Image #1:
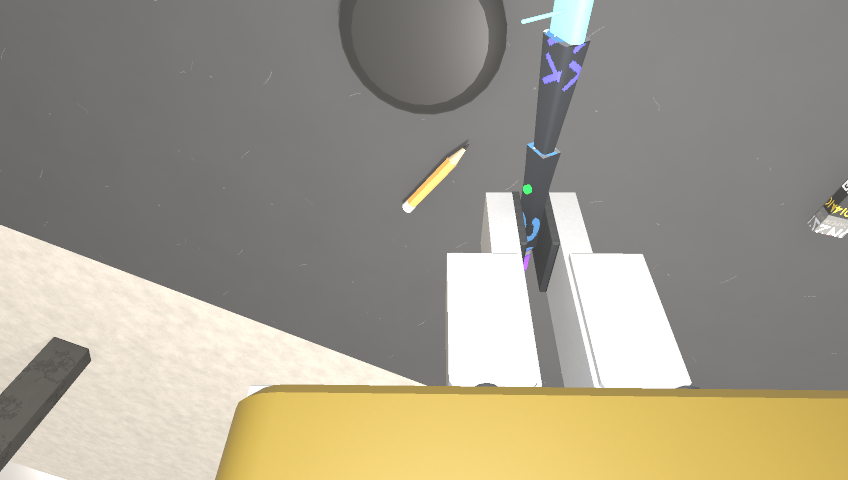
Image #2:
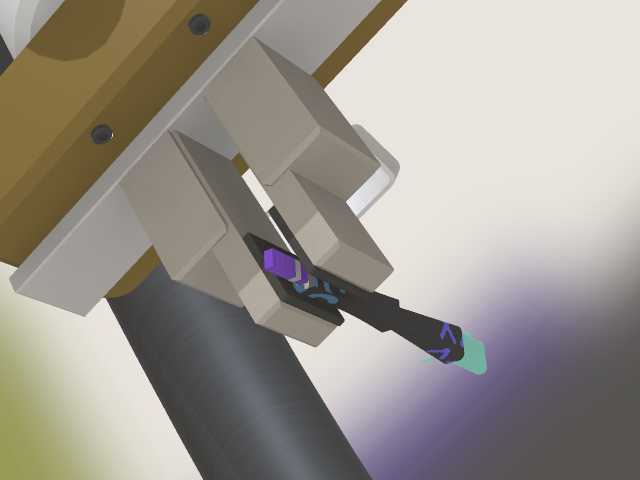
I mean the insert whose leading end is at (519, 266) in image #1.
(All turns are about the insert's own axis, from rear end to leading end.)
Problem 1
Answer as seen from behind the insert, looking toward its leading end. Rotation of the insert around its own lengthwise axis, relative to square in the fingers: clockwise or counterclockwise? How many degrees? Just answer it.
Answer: counterclockwise, 28°
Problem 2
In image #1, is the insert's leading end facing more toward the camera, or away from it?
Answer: away
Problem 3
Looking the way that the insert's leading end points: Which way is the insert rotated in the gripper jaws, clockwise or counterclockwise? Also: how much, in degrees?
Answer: counterclockwise, 28°
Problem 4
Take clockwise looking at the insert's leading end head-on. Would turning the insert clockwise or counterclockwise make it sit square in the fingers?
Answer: counterclockwise
